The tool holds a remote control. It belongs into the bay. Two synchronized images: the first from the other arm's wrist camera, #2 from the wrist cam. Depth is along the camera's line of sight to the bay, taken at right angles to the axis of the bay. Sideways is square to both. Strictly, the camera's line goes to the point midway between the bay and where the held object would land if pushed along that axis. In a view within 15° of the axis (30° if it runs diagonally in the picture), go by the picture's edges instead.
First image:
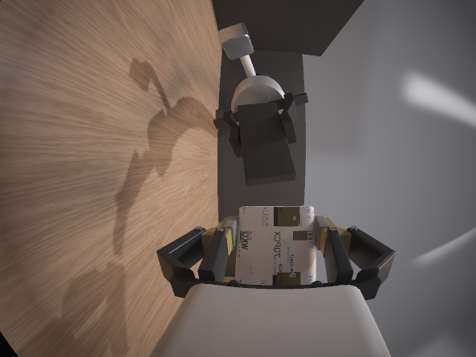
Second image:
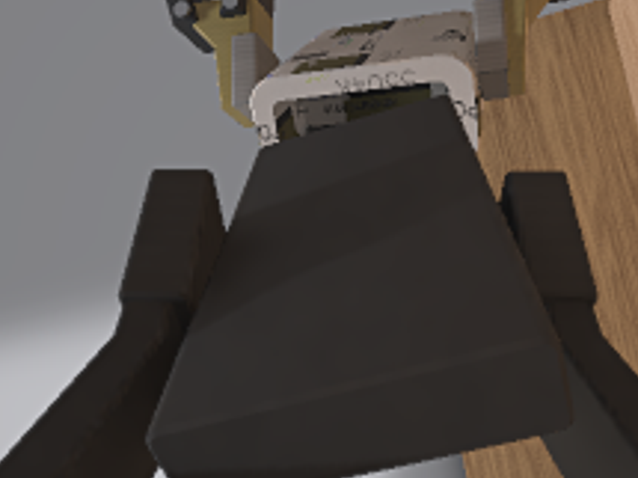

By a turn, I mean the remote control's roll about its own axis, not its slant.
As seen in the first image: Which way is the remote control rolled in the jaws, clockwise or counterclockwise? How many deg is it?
Clockwise, 17°
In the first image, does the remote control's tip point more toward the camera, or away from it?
Toward
